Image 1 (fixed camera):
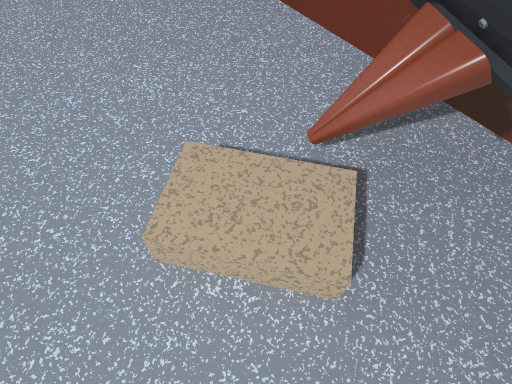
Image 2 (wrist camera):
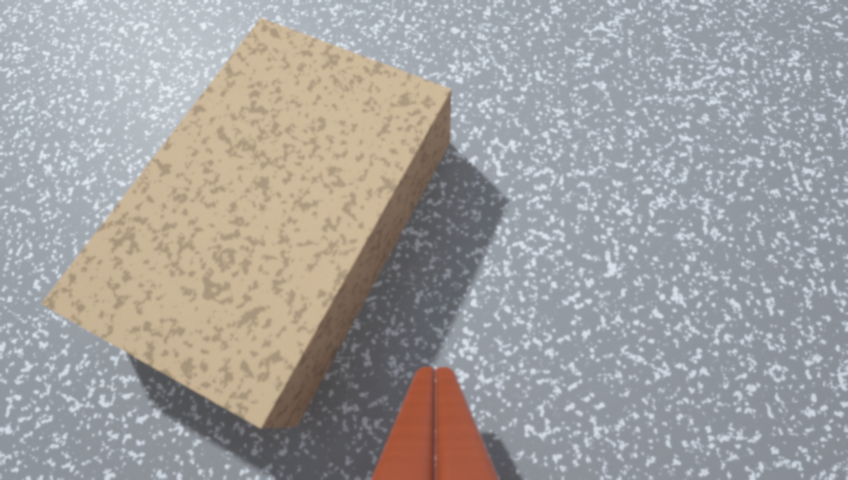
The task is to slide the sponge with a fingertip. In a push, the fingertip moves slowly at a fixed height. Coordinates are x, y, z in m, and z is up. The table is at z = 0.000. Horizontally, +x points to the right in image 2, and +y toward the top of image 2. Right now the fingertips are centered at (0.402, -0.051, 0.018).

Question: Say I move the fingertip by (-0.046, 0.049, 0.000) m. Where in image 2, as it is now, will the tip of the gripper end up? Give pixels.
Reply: (281, 206)

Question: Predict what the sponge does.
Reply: It slides along with almost no turn.

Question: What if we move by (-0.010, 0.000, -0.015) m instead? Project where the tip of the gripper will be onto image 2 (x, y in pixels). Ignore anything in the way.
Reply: (401, 378)

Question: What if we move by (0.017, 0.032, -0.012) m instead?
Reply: (489, 268)

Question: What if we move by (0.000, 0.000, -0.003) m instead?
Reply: (435, 374)

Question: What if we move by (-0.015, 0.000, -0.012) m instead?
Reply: (384, 377)
